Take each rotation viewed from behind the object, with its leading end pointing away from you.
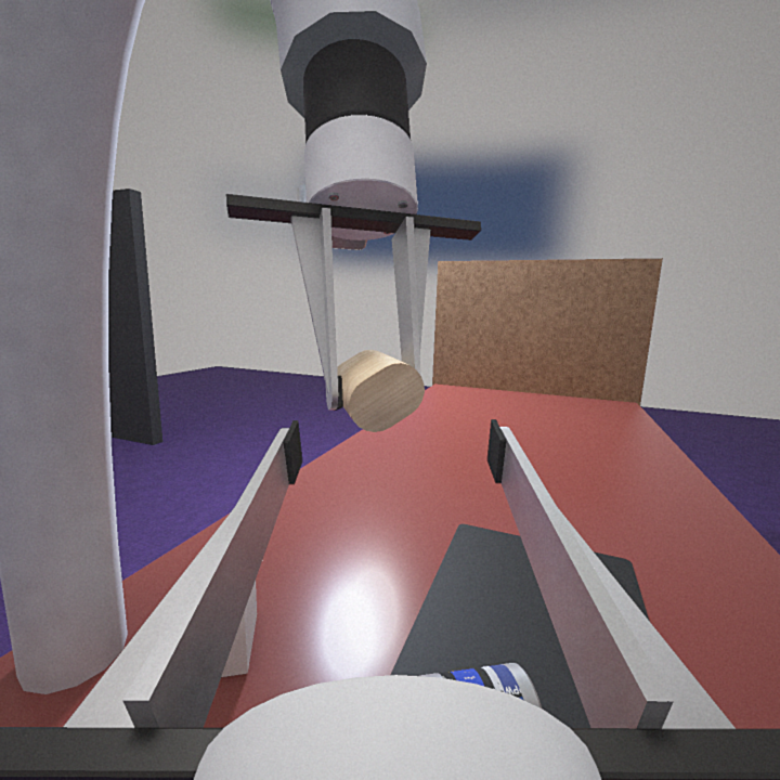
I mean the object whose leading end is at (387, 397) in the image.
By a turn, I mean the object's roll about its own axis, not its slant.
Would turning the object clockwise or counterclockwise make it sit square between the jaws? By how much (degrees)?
32° counterclockwise
